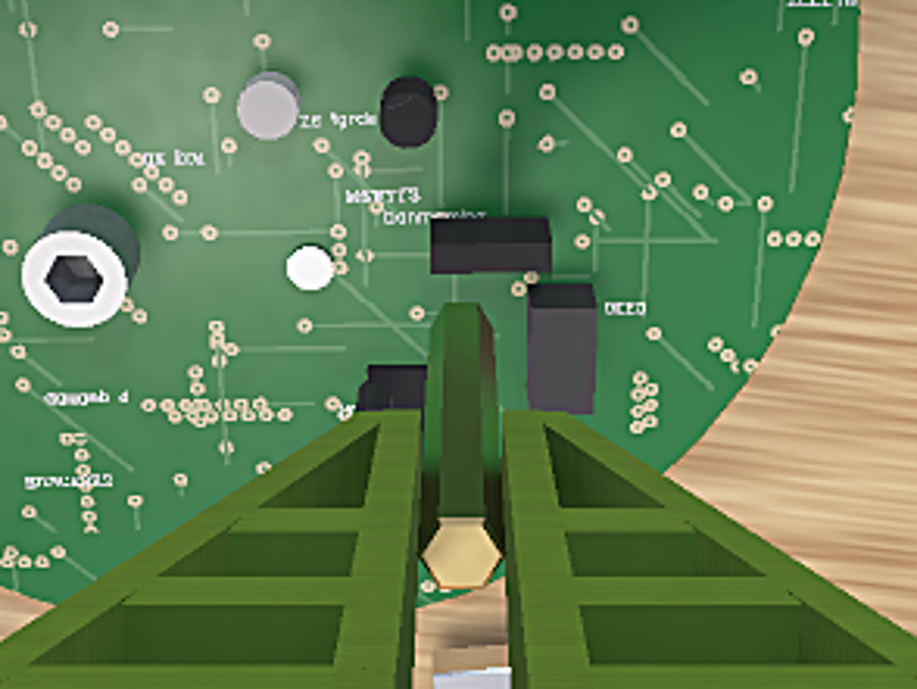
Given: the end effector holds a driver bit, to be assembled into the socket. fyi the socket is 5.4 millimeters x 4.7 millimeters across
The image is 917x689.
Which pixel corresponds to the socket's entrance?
x=74, y=280

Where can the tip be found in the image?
x=461, y=326

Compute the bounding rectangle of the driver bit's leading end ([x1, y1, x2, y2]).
[431, 300, 491, 352]

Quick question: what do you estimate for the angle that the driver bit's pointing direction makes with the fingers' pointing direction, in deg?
0°

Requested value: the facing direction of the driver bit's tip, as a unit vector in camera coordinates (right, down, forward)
[0.00, -0.33, 0.95]

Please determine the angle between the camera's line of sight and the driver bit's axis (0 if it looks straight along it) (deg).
19°

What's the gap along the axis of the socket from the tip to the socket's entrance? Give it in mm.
13.5 mm

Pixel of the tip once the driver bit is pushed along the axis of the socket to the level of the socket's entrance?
x=459, y=263

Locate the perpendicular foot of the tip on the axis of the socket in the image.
x=36, y=345

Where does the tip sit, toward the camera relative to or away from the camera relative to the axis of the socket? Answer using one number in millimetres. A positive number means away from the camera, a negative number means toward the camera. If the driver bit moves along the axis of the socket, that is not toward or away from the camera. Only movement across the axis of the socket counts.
-11.3

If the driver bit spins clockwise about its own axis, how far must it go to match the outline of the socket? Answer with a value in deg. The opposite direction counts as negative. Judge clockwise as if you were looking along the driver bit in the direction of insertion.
0

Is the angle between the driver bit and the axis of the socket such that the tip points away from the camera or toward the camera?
Away

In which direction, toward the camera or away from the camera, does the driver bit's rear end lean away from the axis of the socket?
Toward

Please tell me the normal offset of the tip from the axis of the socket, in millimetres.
34.4 mm
